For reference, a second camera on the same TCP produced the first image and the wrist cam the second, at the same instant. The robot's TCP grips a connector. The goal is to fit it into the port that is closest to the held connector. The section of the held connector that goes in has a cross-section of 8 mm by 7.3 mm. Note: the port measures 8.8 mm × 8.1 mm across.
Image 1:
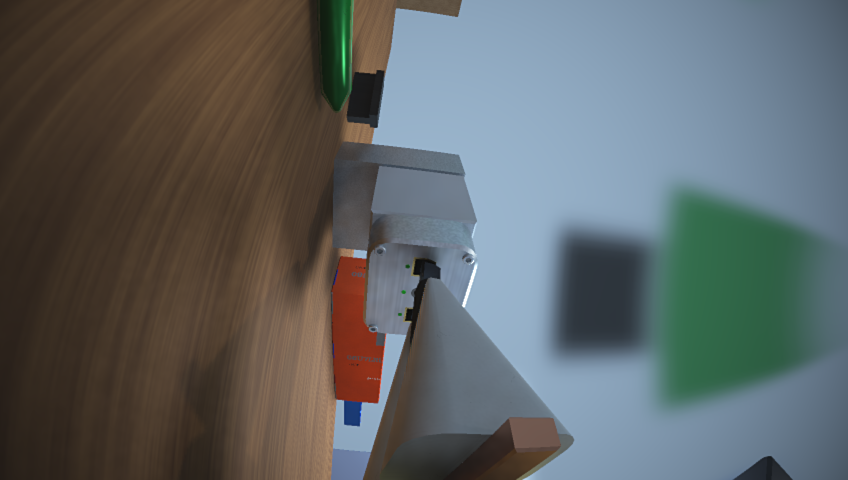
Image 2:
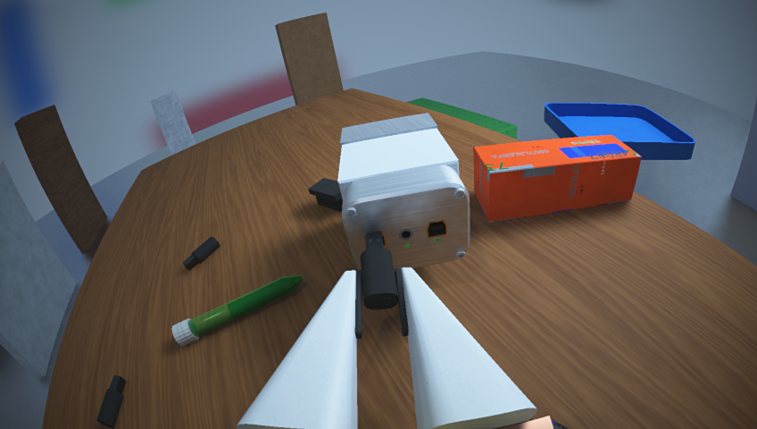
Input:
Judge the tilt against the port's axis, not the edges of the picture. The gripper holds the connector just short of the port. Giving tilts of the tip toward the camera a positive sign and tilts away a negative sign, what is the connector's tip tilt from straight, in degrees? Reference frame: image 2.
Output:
+5°
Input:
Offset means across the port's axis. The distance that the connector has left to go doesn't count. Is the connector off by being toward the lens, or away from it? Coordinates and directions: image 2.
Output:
Toward the lens, 3 mm.
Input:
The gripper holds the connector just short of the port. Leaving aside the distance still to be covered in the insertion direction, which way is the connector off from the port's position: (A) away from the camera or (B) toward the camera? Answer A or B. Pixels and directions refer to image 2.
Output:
B
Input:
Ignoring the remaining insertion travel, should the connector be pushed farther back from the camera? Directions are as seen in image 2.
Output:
Yes.
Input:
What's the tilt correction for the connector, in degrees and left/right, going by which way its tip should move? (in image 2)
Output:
2° right
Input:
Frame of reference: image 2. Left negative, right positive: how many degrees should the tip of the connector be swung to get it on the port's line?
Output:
2°
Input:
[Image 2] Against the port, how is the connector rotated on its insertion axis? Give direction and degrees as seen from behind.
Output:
Clockwise 8°
